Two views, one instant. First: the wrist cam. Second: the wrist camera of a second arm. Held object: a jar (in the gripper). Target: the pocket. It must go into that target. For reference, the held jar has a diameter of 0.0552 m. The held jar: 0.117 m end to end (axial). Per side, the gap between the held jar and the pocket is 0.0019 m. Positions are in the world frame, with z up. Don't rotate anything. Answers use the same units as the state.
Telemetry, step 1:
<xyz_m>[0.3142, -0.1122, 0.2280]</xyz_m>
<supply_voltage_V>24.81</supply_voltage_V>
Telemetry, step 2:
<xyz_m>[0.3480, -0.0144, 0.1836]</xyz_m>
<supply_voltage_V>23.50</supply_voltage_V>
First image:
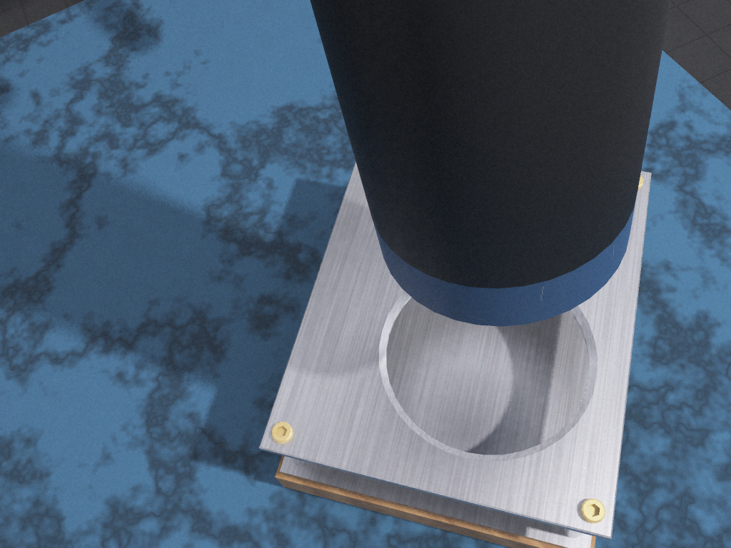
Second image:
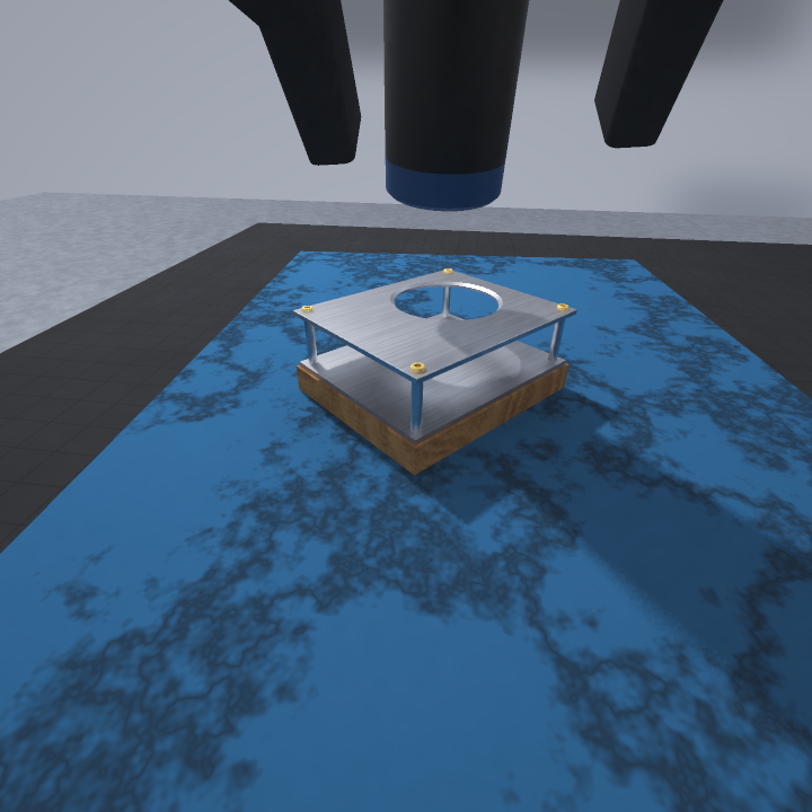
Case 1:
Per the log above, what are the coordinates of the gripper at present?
[0.3480, -0.0144, 0.1836]

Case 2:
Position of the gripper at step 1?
[0.3142, -0.1122, 0.2280]
